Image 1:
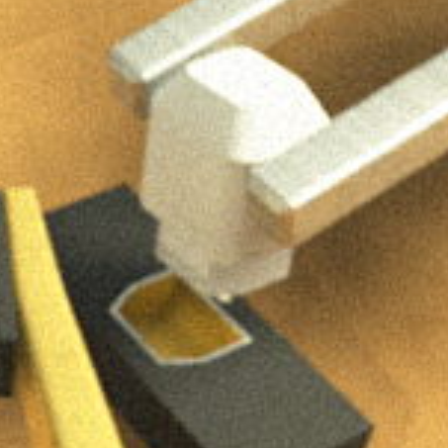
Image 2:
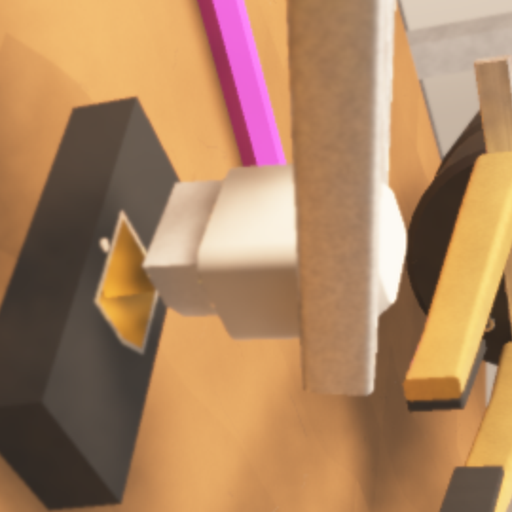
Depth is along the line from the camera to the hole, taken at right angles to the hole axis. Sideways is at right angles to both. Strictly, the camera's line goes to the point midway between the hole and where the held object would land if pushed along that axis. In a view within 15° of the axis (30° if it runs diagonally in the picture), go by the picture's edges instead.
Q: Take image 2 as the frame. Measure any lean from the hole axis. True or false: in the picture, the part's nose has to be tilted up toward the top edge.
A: False
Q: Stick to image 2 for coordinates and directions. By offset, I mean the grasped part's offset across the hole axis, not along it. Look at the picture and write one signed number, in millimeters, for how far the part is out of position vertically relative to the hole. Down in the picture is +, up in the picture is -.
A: -4 mm
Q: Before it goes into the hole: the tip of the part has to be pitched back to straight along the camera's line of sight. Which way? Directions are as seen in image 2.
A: Toward the lens
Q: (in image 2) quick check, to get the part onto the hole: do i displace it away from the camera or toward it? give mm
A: away from the camera, 4 mm
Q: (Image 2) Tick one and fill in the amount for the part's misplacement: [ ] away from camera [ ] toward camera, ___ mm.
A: Toward camera, 4 mm
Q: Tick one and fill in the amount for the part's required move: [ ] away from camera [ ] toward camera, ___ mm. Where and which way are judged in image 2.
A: Away from camera, 4 mm
